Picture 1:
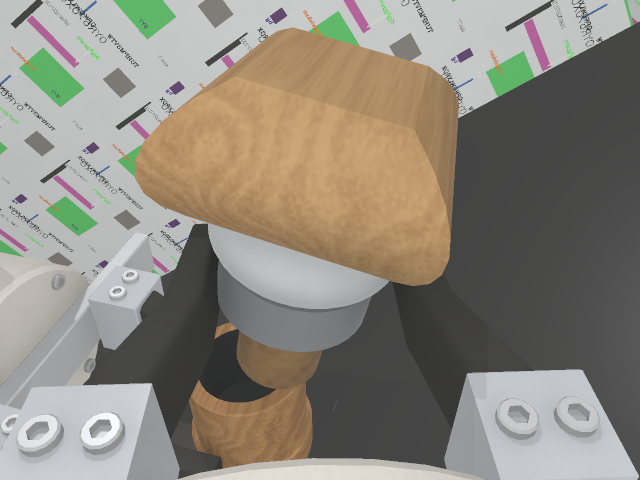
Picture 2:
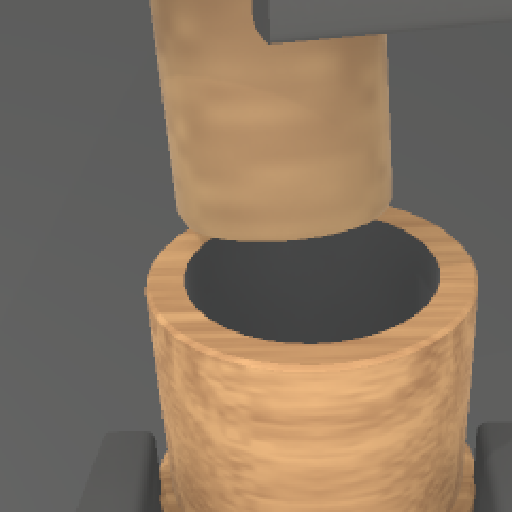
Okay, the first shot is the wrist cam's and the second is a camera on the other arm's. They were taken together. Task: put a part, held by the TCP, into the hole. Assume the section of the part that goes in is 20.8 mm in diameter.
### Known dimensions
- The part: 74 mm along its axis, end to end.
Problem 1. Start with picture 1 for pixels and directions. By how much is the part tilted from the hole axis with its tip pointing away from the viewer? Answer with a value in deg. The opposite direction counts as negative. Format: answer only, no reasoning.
2
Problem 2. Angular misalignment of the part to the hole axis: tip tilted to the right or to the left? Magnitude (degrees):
12° left
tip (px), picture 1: (277, 355)
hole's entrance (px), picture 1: (244, 362)
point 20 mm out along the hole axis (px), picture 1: (236, 306)
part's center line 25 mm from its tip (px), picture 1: (294, 284)
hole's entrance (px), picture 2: (312, 271)
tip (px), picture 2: (286, 209)
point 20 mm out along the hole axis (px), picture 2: (306, 56)
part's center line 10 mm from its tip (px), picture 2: (276, 104)
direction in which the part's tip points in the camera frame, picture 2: [0.06, 0.88, 0.47]
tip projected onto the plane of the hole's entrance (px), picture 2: (286, 229)
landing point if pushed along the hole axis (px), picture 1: (277, 361)
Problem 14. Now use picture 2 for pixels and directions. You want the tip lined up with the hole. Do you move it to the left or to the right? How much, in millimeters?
2.3 mm right
